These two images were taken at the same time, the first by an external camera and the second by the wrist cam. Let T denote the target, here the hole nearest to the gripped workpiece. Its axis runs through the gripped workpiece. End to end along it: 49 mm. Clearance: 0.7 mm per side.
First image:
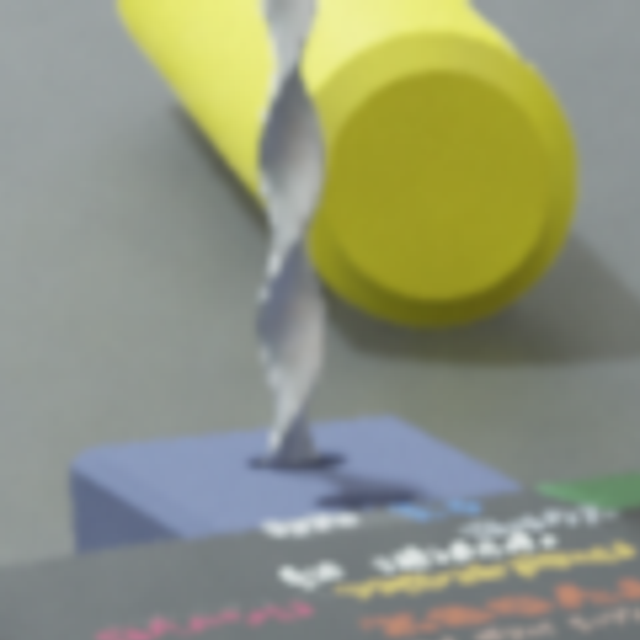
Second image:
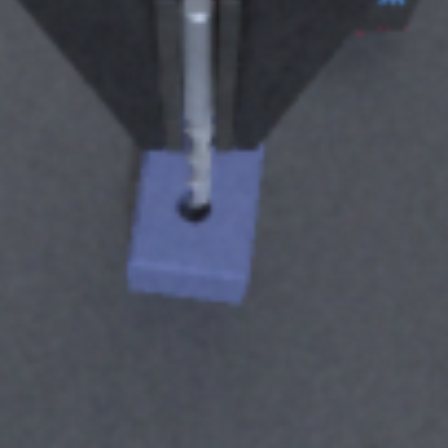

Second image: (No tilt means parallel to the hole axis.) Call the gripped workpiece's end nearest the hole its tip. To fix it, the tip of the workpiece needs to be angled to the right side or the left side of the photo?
It needs to be angled to the left side.
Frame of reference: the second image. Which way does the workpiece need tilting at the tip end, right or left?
Left
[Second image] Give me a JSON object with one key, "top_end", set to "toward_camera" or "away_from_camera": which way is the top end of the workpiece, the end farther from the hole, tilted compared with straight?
{"top_end": "away_from_camera"}
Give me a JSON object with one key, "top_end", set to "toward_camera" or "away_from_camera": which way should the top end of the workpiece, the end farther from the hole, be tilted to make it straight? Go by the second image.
{"top_end": "toward_camera"}
